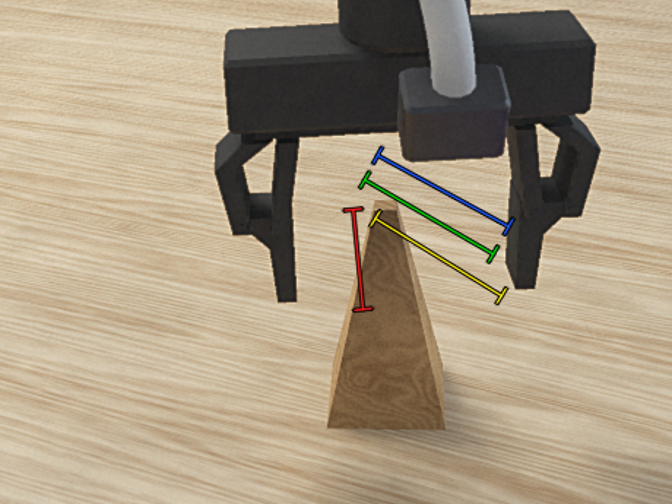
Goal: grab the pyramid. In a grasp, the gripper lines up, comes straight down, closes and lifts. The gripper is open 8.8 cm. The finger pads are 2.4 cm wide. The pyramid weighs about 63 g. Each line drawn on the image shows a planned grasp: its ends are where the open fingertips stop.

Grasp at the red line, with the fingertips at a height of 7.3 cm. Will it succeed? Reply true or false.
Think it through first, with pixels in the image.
Open fingertips: [362, 309] and [353, 209]
Way in: clear.
The fingers overlap it by 2.3 cm from their tips.
Width at the pads: 1.9 cm
Once gripped, the pads press on it about 15° from head-on.
Weight: about 63 g
Center of mass: [386, 341], 0.6 cm horizontally from the middle of where it's gripped
The pads can hold that.
Answer: true
